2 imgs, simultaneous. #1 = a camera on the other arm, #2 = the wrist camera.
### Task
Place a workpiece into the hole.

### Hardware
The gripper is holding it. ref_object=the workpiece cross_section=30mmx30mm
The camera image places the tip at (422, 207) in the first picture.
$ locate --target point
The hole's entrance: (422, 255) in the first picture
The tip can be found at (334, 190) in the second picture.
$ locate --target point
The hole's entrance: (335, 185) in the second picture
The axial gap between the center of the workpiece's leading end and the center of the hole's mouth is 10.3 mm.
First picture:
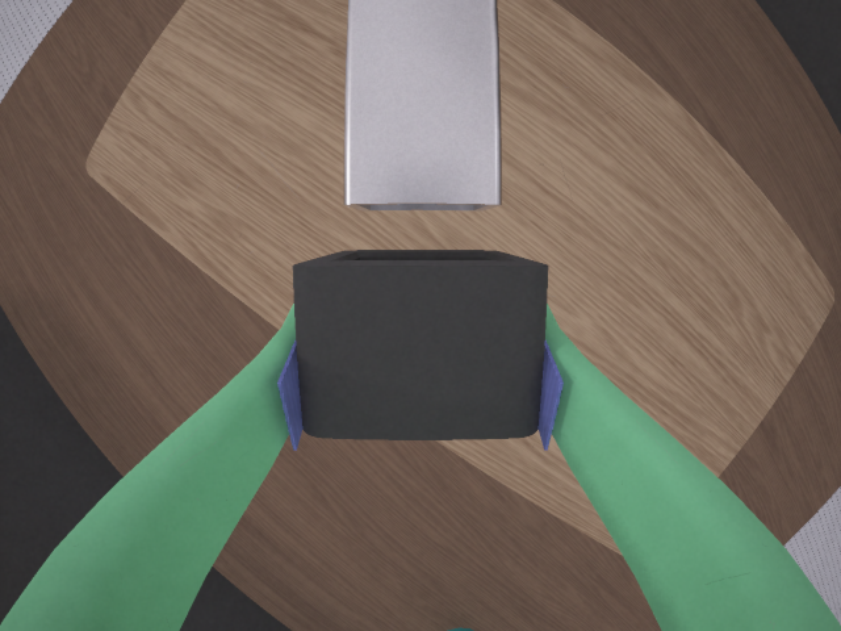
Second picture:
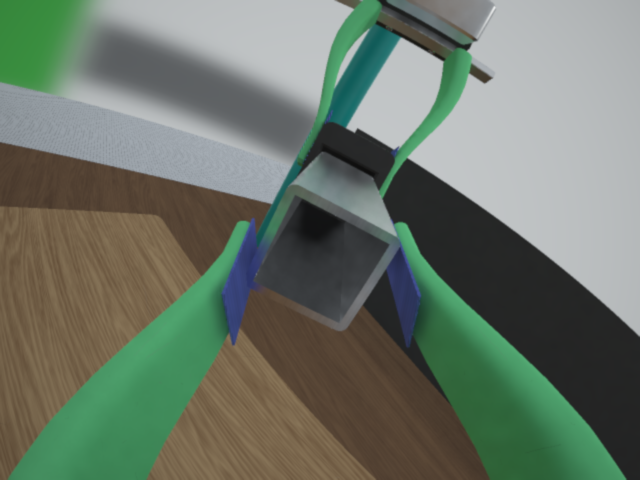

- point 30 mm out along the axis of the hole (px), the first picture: (422, 118)
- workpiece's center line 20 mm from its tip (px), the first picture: (422, 117)
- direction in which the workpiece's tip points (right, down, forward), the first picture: [0.00, 0.98, 0.18]
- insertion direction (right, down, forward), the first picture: [0.00, 0.98, 0.18]
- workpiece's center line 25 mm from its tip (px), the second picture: (332, 201)
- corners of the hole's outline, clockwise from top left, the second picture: (323, 145), (375, 174), (347, 224), (296, 197)
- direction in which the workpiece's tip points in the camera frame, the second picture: [0.08, -0.32, 0.94]
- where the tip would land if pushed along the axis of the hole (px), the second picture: (335, 186)
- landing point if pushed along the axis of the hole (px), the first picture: (422, 254)
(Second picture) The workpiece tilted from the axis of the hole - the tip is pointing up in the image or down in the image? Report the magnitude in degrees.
0°
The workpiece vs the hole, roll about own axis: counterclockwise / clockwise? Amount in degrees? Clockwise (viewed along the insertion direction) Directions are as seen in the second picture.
0°
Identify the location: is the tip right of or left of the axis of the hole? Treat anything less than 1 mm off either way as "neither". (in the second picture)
neither
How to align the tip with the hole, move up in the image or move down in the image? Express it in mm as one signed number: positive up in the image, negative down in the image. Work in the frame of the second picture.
0.6
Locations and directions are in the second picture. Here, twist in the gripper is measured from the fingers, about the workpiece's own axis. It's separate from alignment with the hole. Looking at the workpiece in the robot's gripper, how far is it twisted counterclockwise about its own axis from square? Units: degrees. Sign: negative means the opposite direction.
-27
